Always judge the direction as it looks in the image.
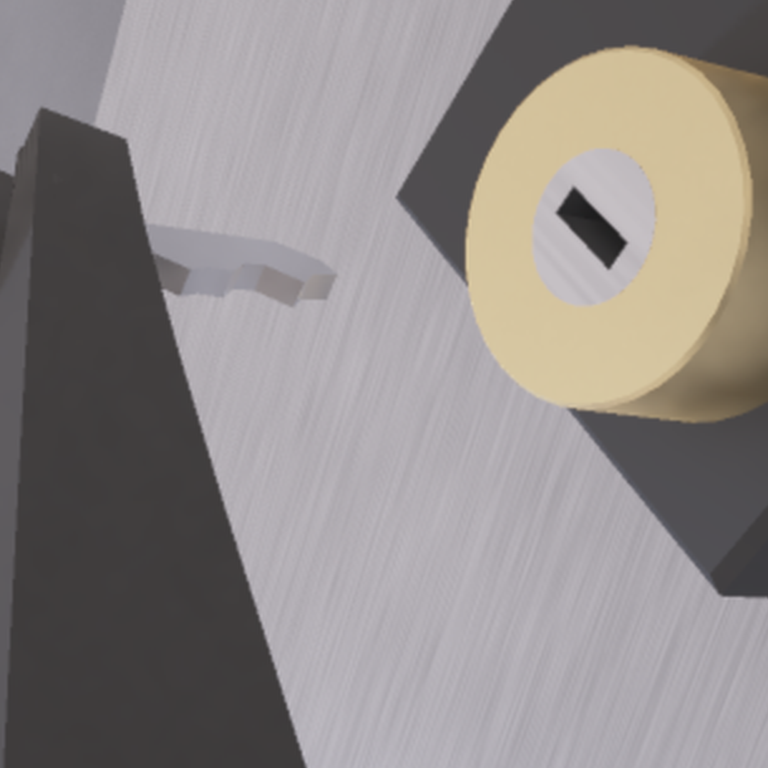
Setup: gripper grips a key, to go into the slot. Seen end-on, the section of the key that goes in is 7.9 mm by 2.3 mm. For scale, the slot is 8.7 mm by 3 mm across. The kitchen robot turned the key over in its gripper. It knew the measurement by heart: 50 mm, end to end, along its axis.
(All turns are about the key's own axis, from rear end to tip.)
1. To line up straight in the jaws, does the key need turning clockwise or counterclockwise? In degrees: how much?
10 deg clockwise
